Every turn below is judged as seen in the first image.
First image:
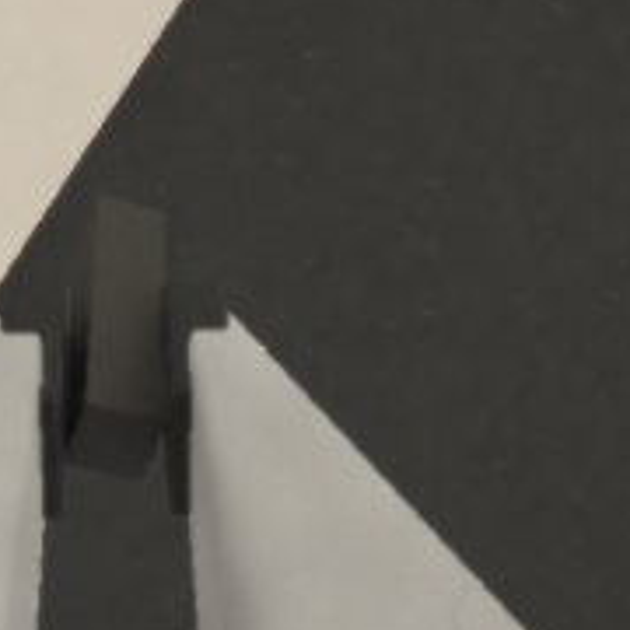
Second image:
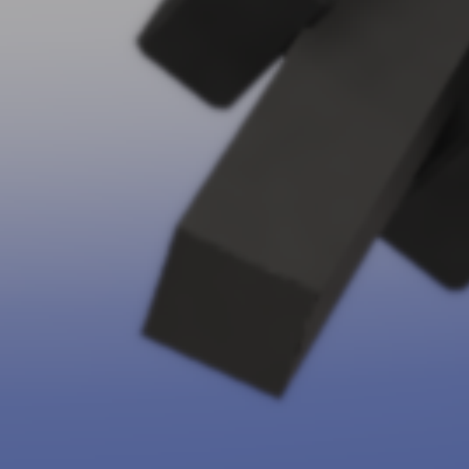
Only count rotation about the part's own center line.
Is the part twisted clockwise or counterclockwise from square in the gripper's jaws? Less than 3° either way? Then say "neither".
clockwise
